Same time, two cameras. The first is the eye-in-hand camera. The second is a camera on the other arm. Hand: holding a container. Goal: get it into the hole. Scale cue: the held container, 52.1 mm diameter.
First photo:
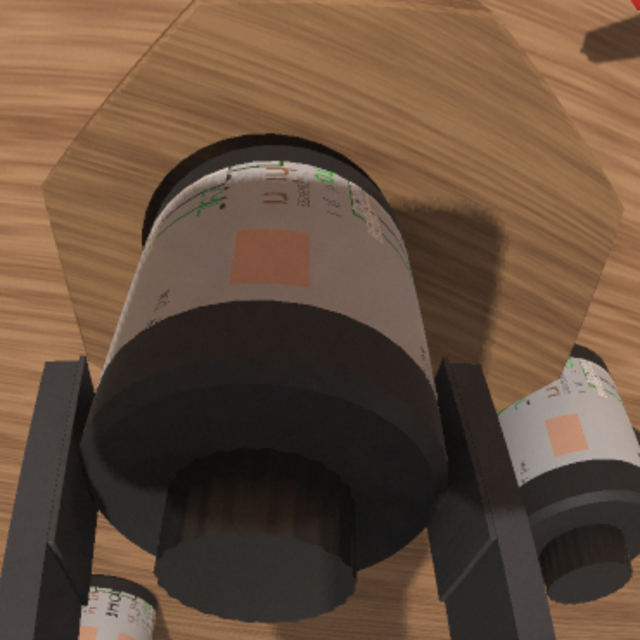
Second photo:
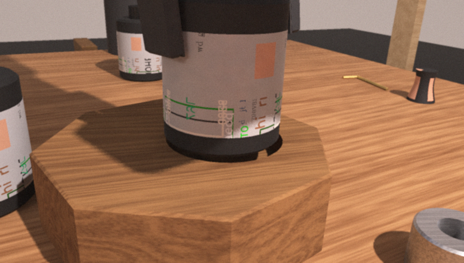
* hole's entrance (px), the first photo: (269, 251)
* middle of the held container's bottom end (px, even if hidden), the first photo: (277, 256)
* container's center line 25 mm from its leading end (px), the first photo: (272, 334)
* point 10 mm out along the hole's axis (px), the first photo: (267, 279)
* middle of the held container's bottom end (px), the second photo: (221, 134)
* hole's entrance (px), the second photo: (224, 137)
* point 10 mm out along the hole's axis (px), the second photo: (225, 116)
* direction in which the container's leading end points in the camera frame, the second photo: [-0.03, 0.93, 0.37]
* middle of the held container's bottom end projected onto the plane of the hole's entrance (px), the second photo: (221, 137)
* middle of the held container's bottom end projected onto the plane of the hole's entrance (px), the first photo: (277, 252)
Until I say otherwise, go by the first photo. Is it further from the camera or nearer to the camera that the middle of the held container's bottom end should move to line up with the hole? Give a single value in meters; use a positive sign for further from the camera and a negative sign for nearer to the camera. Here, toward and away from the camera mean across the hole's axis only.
0.0001
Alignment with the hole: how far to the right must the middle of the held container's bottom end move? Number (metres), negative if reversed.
-0.0017
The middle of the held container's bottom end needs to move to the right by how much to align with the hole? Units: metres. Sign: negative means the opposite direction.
-0.0017
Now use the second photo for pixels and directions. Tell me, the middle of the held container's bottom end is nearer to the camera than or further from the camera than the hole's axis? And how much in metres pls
0.0010 m nearer
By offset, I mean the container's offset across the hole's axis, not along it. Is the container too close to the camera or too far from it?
Too close
